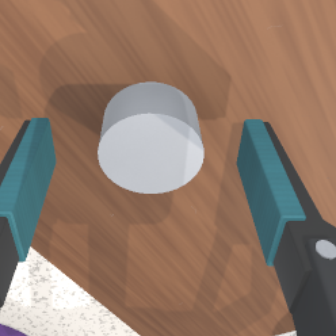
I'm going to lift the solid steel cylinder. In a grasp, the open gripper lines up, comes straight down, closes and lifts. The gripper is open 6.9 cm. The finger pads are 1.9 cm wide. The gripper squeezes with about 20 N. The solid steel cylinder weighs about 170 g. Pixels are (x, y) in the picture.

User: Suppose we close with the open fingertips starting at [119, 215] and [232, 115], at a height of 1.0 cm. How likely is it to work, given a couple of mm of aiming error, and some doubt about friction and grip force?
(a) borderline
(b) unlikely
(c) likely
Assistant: a
